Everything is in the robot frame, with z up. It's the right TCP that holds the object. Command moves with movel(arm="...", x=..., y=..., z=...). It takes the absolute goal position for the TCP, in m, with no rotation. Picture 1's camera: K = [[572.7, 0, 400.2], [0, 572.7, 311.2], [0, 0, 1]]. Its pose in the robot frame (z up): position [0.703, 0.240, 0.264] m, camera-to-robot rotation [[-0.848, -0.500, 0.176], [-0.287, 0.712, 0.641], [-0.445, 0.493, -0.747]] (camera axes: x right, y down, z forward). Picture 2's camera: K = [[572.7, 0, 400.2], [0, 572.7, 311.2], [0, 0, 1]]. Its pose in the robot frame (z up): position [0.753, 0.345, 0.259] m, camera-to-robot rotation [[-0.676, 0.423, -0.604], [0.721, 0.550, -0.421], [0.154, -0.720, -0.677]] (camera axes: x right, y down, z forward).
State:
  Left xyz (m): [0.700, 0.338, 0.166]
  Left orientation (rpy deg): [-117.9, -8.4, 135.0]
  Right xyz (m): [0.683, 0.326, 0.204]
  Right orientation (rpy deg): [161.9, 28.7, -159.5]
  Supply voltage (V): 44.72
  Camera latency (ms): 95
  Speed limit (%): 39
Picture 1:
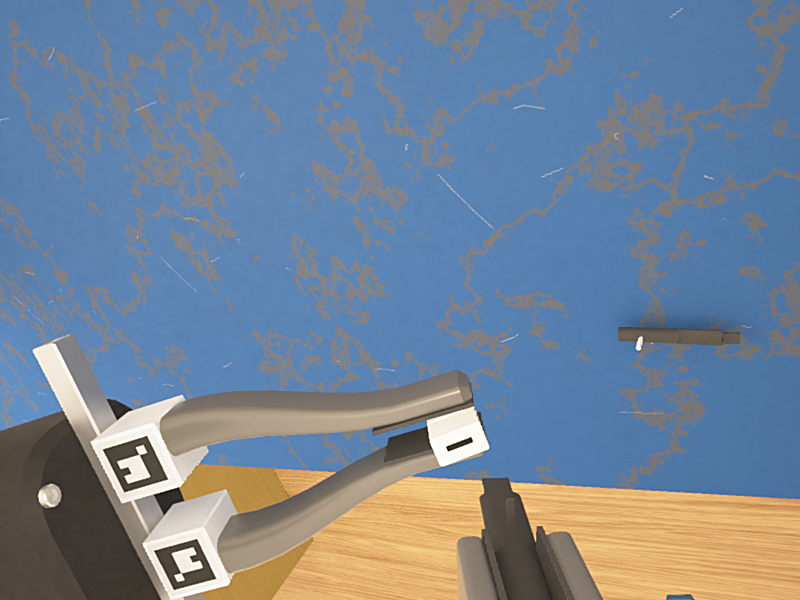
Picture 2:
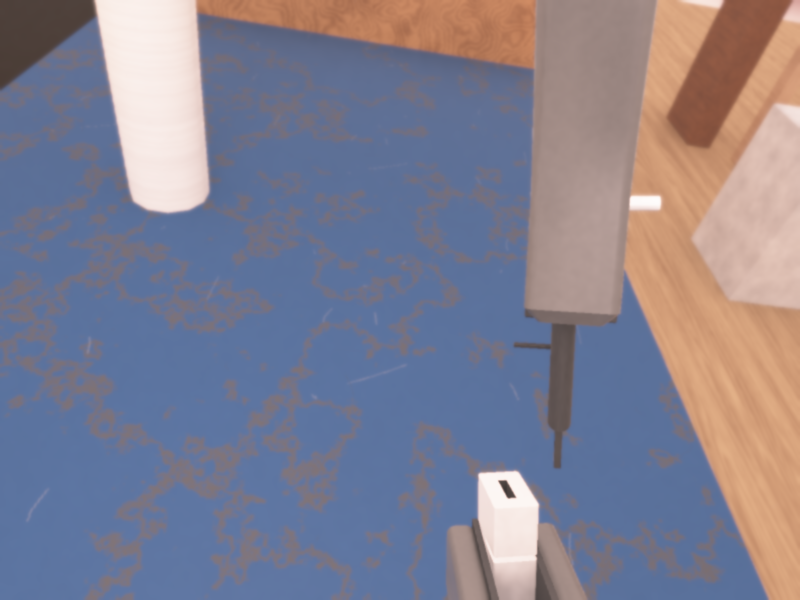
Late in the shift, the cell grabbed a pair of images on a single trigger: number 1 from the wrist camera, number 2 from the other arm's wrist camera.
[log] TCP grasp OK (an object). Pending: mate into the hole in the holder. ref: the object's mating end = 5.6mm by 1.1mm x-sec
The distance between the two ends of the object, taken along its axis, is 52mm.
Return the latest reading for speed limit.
39%

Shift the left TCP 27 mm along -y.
movel(arm="left", x=0.700, y=0.311, z=0.166)
